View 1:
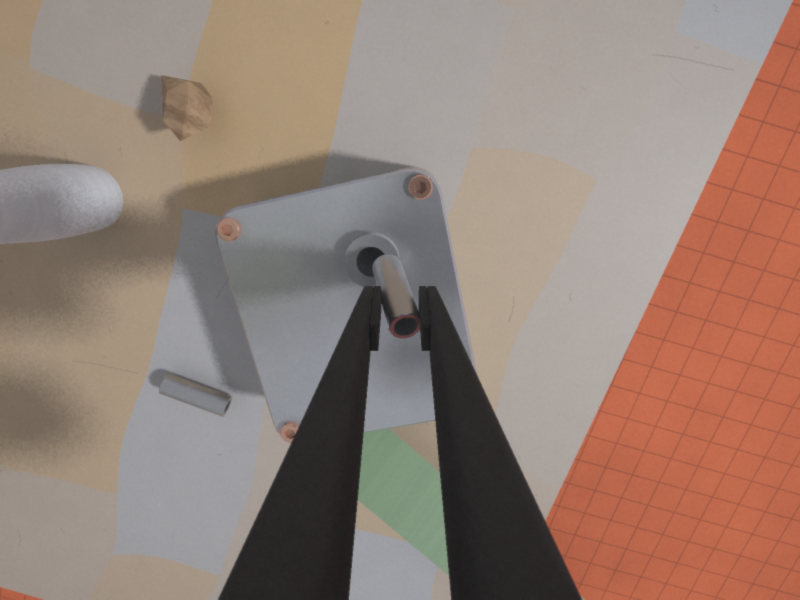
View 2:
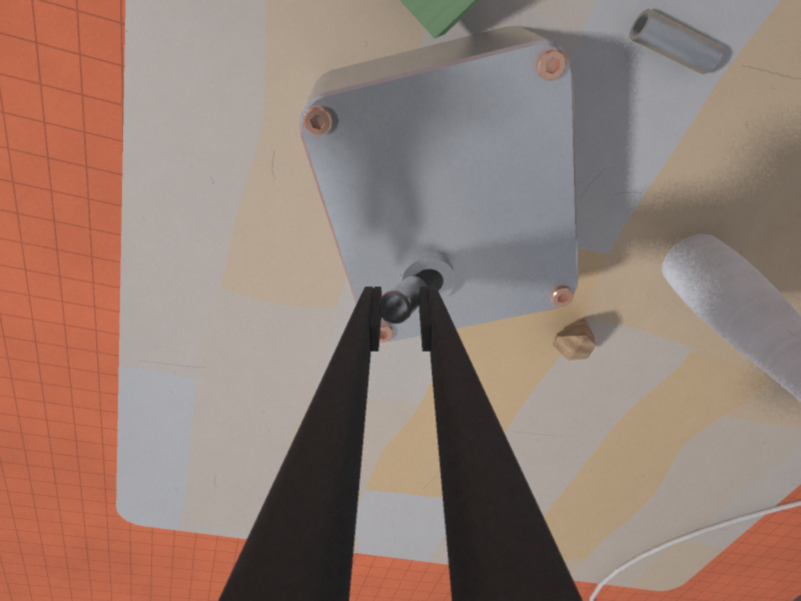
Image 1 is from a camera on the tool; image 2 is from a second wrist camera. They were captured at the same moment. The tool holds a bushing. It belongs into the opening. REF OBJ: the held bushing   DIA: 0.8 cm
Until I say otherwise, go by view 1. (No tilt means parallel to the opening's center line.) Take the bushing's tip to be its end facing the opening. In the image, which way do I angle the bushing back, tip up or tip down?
Tip down
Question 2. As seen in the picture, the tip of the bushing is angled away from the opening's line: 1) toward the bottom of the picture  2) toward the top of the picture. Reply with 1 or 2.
2
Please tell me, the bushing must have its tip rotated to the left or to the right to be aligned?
To the right.
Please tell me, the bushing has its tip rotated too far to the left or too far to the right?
Too far to the left.
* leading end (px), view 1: (386, 266)
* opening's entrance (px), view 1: (371, 262)
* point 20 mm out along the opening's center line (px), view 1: (363, 278)
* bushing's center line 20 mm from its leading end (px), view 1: (401, 314)
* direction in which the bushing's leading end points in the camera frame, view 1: [-0.20, -0.62, 0.76]
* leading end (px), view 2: (413, 290)
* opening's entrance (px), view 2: (428, 281)
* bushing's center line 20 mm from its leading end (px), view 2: (398, 304)
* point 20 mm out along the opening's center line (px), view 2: (435, 324)
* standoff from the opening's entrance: 0.48 cm
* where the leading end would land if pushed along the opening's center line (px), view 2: (412, 281)
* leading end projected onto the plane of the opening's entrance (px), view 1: (388, 263)
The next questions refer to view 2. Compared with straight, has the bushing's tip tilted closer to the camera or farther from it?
Farther from the camera.
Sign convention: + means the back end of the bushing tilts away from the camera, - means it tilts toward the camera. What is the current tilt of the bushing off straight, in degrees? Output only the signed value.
-26
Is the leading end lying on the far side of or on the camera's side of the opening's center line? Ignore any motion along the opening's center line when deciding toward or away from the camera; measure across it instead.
camera's side
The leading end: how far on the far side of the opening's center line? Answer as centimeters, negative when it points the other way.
-0.10
